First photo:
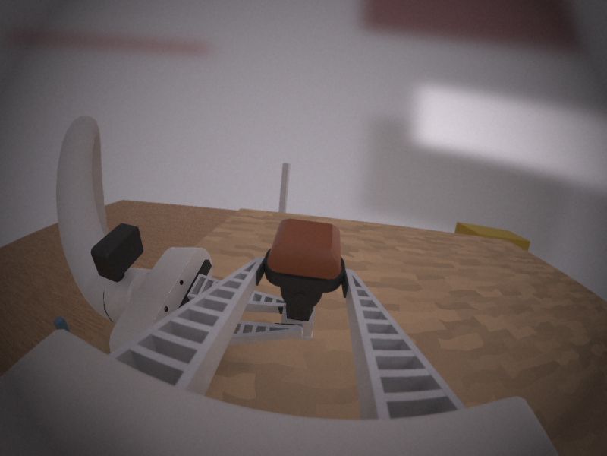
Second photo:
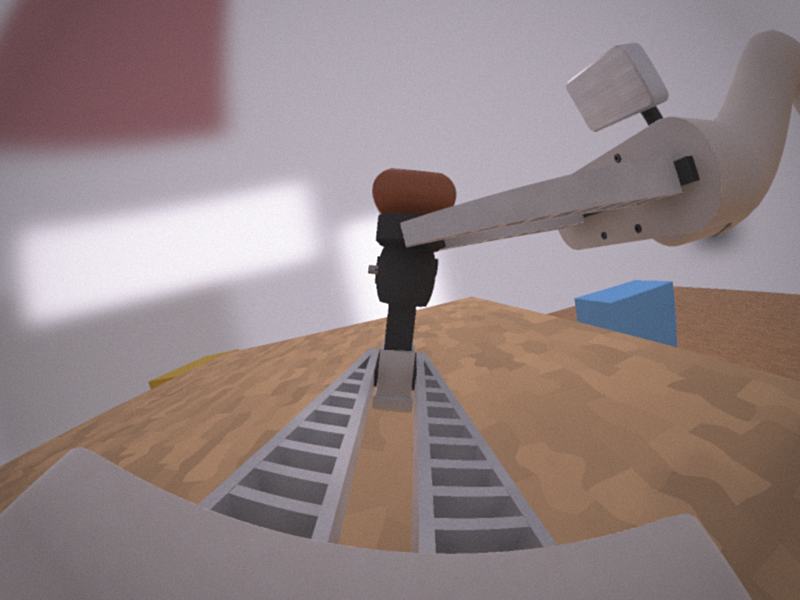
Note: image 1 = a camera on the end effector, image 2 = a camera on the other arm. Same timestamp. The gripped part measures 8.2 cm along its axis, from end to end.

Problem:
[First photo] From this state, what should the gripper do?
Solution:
It's lined up and straight, so guide it straight in.
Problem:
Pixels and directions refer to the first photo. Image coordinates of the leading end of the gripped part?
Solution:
[298, 313]
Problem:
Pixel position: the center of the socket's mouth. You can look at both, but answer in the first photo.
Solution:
[298, 313]
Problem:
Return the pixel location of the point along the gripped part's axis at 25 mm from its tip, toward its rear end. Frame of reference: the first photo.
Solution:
[301, 294]
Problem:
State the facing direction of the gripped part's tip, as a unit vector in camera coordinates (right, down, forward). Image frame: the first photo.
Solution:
[-0.08, 0.81, 0.59]
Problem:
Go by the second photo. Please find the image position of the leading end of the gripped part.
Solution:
[398, 345]
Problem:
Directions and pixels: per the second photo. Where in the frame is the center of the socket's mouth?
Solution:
[398, 345]
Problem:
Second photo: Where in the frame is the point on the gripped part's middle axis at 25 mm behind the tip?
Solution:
[403, 294]
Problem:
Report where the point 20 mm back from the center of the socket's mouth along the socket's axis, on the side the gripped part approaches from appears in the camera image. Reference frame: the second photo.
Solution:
[402, 305]
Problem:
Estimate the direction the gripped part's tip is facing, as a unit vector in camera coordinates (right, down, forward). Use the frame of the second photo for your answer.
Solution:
[-0.10, 0.99, 0.07]
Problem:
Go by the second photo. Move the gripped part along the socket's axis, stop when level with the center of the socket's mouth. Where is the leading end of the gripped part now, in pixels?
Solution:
[398, 345]
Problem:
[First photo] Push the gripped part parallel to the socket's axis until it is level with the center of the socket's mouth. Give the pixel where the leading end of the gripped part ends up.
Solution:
[298, 313]
